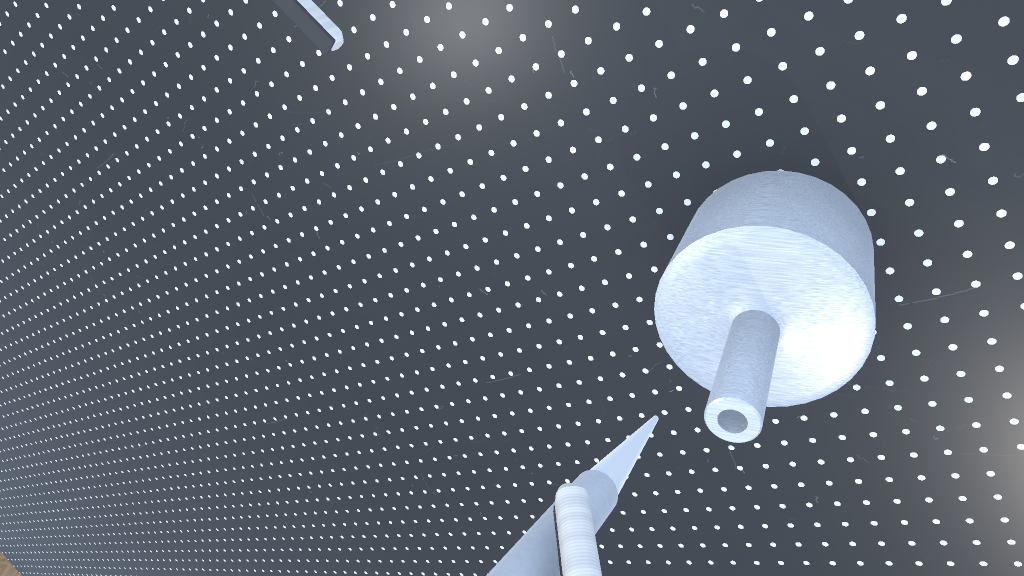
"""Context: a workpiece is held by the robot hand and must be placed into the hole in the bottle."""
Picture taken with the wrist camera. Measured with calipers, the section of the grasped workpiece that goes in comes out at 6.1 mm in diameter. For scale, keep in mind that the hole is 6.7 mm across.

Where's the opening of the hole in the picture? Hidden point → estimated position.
(732, 421)
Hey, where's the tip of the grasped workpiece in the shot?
(655, 418)
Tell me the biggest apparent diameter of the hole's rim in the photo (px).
31
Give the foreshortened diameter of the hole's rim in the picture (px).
23
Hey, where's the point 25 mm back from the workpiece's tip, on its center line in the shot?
(623, 458)
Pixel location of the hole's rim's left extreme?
(717, 416)
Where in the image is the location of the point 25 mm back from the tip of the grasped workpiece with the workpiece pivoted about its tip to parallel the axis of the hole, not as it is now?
(621, 503)
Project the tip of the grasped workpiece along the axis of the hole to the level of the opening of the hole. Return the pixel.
(673, 374)
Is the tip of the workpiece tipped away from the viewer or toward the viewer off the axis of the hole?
Away
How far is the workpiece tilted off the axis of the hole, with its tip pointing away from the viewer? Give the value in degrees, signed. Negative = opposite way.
21
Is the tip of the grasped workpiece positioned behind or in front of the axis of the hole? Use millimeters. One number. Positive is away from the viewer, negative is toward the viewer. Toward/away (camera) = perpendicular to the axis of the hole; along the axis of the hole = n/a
-7.2
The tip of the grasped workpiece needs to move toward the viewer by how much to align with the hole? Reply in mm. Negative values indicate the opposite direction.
-7.2
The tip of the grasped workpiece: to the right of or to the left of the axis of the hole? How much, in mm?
15.3 mm left
